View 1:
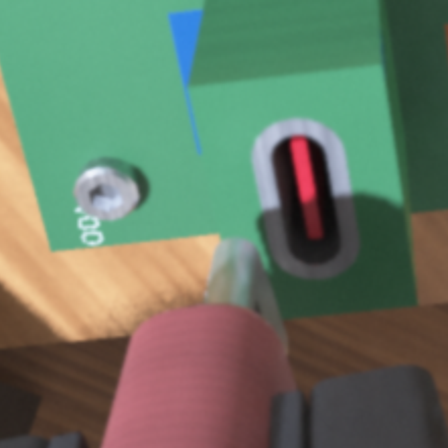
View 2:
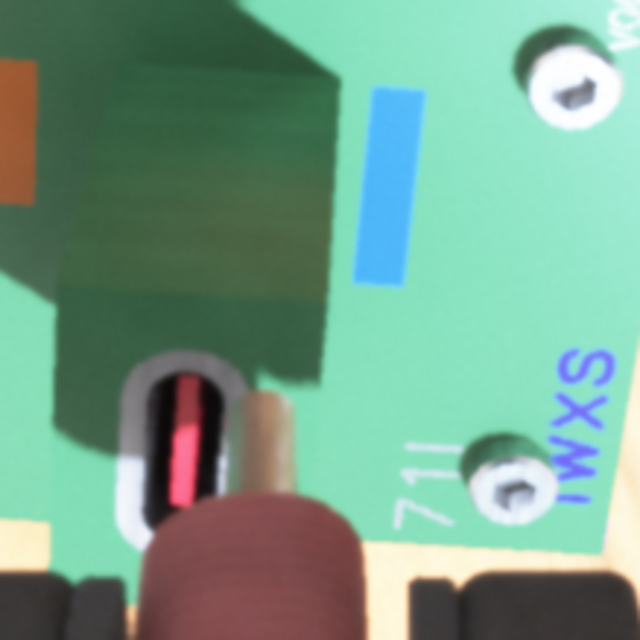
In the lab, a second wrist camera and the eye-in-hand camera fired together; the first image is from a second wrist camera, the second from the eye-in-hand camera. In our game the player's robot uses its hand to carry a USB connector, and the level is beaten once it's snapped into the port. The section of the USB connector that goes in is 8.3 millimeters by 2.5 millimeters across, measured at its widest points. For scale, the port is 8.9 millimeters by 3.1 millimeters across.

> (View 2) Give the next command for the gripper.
Tilt the USB connector's tail end 3 deg left, pivoting on its tip. Turn it 6 deg clockwise, as seen from its tail end. Shift the USB connector 3.2 mm left and 3.1 mm farther from the camera. Then push it straight in.
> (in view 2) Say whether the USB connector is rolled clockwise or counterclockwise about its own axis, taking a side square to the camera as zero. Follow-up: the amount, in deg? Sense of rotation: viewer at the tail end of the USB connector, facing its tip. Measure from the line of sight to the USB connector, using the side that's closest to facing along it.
Counterclockwise, 3 deg
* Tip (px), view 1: [252, 295]
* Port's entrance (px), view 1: [306, 200]
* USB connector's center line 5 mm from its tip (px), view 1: [239, 378]
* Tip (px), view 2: [264, 470]
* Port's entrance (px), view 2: [182, 457]
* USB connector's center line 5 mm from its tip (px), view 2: [260, 591]
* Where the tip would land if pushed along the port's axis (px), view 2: [270, 404]
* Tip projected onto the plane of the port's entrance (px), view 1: [256, 250]
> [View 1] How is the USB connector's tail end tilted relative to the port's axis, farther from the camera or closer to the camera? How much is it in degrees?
Farther, 1 deg
